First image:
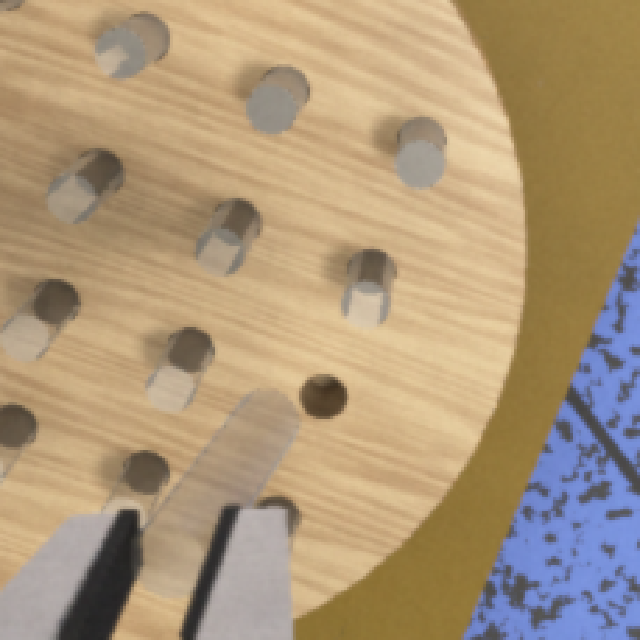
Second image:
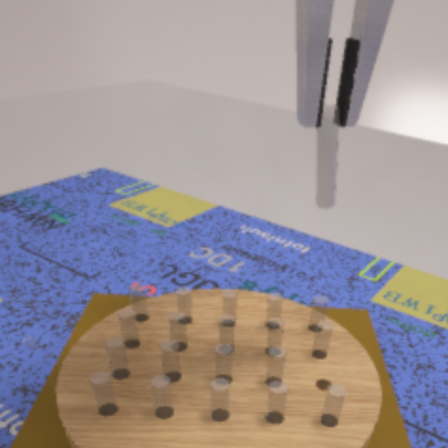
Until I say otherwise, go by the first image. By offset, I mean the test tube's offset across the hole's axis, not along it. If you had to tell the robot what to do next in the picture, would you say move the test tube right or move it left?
I'd say move it right.
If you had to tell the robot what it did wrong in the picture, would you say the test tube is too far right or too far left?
I'd say it's too far left.
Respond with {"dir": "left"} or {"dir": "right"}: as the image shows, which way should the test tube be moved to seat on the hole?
{"dir": "right"}
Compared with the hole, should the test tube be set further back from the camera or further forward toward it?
Further back
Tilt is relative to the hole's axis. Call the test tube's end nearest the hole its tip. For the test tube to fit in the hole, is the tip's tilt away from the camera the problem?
No
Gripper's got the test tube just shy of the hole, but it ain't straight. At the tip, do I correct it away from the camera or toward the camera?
Away
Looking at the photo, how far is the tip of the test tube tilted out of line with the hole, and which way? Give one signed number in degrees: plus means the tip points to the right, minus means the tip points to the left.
9.4°
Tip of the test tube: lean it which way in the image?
Left
